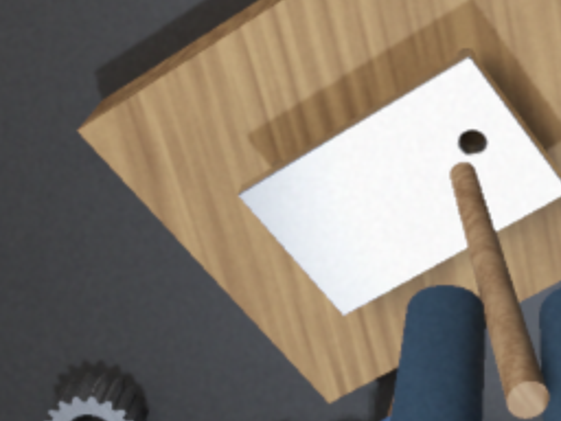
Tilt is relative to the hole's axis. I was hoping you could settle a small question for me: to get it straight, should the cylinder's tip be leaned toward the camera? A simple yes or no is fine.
Yes

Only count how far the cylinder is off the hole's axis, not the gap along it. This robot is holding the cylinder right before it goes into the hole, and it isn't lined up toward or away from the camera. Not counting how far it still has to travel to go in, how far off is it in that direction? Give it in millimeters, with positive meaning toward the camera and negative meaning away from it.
+10 mm

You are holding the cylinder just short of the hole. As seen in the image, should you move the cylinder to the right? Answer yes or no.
Yes

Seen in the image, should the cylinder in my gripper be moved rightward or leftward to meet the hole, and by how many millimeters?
Rightward, 2 mm

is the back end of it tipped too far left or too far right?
right

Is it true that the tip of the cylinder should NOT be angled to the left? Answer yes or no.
yes
